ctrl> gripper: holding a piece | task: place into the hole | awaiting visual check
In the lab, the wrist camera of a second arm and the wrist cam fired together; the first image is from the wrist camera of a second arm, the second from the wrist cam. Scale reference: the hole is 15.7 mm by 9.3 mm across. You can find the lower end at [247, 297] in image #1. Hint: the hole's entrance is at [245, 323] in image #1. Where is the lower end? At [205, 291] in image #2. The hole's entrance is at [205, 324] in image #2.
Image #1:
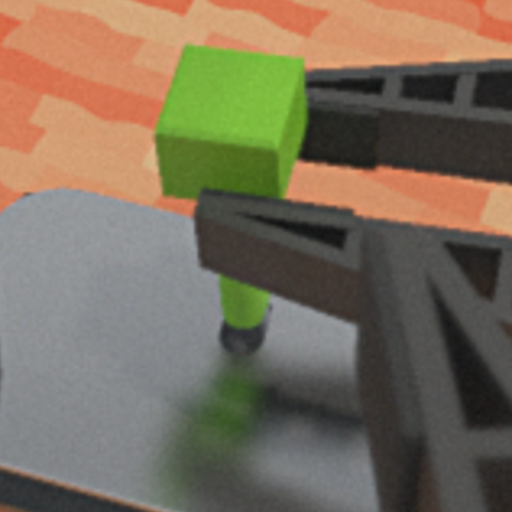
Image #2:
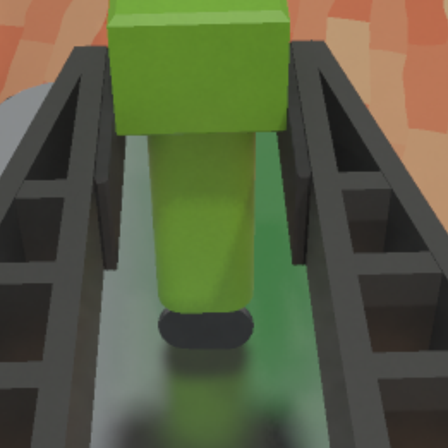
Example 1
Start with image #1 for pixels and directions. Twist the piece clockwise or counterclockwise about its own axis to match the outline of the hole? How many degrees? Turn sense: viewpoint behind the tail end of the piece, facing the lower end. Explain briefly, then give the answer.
Across its lower end, its midline runs from [226, 294] to [269, 300]
Matched to the hole, that would run from [226, 293] to [268, 301]
So it's rolled about 2° counterclockwise
Answer: clockwise, 2°

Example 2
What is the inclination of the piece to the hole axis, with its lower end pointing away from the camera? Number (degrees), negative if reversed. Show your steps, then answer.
If it were straight, the piece would be seen about 36° from end-on
It's seen about 37° from end-on
Its tail end leans 37 - 36 = 1° farther from the camera, so its lower end points closer to the camera
Answer: -1
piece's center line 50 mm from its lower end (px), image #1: [232, 123]
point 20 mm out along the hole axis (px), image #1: [251, 263]
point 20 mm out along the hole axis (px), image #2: [205, 248]
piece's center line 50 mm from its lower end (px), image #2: [198, 24]
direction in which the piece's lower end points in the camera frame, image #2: [0.02, 0.80, 0.60]
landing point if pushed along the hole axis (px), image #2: [205, 323]
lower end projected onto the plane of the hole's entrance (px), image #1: [245, 323]
